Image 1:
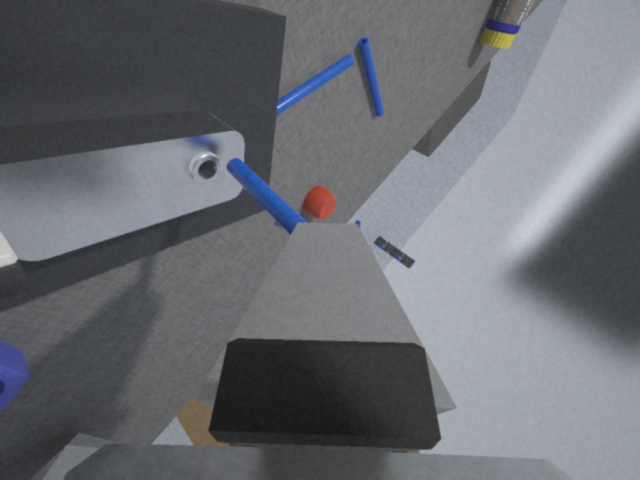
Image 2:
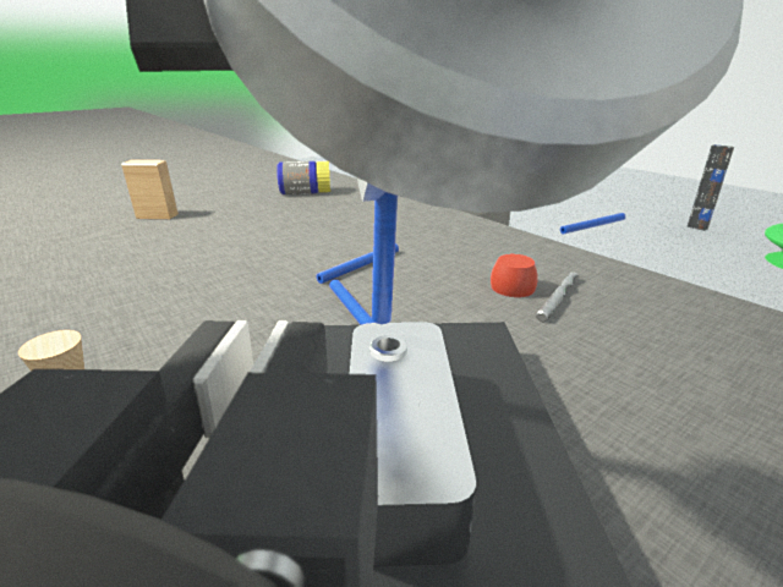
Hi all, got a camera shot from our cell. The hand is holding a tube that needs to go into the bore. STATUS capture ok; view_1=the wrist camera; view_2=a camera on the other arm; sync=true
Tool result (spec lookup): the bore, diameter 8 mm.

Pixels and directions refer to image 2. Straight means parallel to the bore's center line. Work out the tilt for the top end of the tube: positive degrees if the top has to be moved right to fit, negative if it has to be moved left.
-3°
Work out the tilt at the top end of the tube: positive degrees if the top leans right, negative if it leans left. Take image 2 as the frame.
+3°
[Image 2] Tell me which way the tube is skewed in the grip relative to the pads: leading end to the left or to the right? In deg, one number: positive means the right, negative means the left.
-1
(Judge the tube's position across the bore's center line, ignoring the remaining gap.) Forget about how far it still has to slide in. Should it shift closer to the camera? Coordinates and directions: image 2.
Yes
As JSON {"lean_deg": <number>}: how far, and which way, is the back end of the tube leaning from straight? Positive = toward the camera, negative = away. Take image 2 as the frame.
{"lean_deg": 4}
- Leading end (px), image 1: x=234, y=165
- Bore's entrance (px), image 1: x=207, y=169
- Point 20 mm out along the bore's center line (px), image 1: x=238, y=195
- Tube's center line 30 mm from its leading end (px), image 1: x=280, y=210
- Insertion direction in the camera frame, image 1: [-0.71, -0.56, 0.43]
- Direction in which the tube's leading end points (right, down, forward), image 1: [-0.65, -0.62, 0.44]
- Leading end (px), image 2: x=381, y=318
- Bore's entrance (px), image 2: x=388, y=344
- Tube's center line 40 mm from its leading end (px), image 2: x=385, y=208
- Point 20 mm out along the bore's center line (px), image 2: x=388, y=290
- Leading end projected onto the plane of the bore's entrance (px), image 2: x=381, y=331
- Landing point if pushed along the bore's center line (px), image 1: x=227, y=160
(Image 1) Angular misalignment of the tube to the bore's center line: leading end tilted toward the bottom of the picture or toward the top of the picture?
Up
